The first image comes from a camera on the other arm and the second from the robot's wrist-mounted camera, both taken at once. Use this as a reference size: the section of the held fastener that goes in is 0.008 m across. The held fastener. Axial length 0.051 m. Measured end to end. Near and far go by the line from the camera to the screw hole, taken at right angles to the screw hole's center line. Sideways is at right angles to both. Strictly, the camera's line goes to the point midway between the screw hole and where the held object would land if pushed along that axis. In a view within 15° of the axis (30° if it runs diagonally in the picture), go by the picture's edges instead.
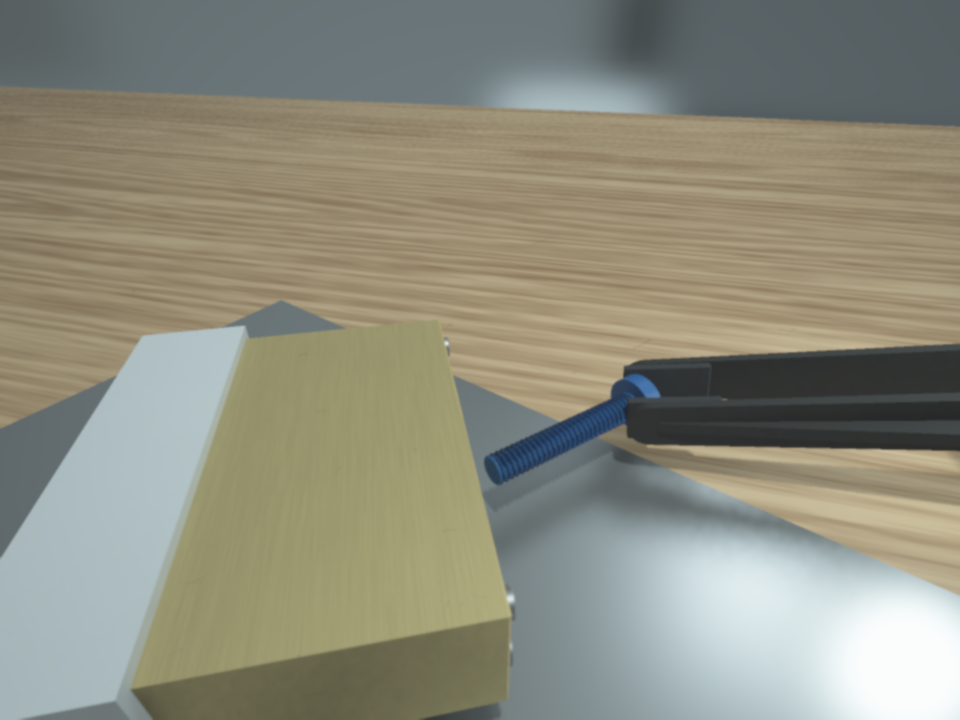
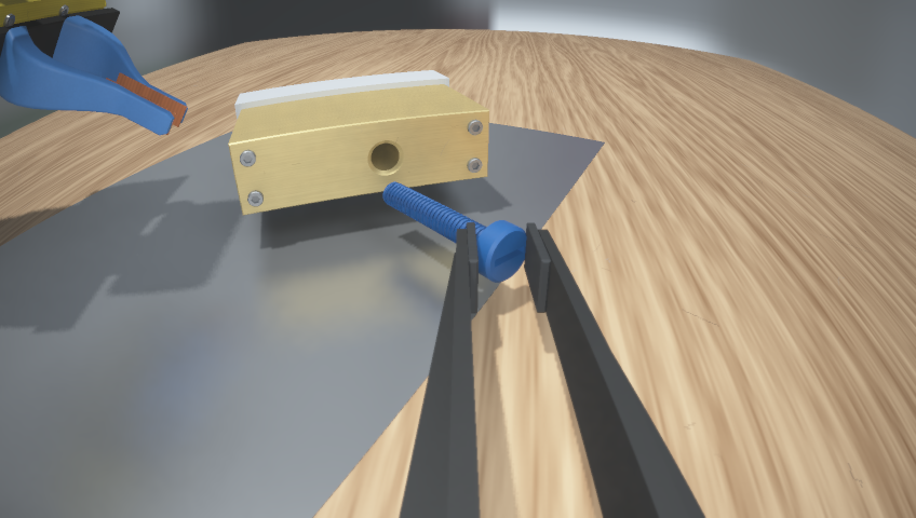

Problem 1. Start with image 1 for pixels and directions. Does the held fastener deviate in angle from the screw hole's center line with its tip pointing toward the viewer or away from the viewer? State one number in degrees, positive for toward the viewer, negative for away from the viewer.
+16
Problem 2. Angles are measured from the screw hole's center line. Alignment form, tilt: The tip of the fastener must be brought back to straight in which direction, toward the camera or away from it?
The tip must be brought back 16° away from the camera.
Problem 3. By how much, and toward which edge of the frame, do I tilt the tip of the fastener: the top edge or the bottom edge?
15° toward the top edge
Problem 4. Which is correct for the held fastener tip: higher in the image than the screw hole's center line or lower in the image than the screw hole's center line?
Lower
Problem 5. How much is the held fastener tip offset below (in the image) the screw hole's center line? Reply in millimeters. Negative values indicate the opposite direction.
+6.8
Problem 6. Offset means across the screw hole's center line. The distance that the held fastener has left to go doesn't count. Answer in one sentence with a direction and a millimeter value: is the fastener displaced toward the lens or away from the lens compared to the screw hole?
It is displaced 6.8 mm away from the lens.
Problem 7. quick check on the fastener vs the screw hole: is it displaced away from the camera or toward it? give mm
away from the camera, 6.8 mm
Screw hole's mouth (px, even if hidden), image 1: [461, 445]
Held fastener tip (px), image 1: [491, 470]
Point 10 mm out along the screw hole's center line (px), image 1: [504, 439]
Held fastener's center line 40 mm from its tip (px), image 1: [614, 412]
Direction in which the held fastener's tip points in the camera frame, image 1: [-0.84, 0.30, -0.44]
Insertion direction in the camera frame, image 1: [-0.98, 0.11, -0.16]
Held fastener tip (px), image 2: [392, 193]
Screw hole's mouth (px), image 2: [385, 158]
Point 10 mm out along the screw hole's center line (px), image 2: [392, 168]
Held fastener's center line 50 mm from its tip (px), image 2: [505, 254]
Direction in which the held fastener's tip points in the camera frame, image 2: [-0.66, -0.40, 0.64]
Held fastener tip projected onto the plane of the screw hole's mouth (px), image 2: [387, 185]
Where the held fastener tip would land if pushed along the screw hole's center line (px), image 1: [462, 475]
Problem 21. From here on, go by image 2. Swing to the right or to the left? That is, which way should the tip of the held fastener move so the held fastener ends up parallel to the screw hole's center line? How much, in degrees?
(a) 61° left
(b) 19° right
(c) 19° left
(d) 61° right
b
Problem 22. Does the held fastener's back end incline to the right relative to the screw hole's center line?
Yes
